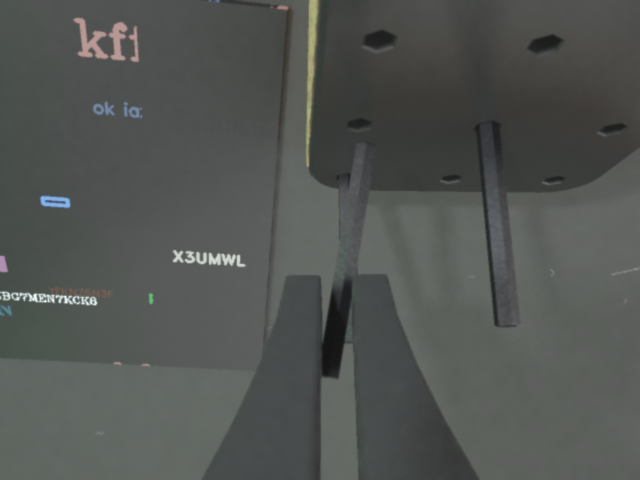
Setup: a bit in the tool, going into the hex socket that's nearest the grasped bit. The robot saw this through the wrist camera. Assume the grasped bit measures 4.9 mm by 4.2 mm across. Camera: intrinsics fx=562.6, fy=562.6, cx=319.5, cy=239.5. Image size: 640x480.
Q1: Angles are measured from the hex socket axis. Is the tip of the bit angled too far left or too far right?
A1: Too far right

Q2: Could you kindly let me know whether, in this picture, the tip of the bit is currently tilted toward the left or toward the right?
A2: The tip is tilted toward the right.

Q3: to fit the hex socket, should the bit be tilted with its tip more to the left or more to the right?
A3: left

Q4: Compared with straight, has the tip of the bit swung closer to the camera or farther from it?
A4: closer

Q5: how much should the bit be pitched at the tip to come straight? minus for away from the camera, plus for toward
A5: -4°

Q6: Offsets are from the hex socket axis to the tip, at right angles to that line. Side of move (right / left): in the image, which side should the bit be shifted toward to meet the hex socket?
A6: Left

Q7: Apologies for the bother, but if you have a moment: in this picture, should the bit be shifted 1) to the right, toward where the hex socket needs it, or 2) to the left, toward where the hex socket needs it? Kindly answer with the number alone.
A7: 2

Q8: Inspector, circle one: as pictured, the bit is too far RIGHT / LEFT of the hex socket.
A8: Right
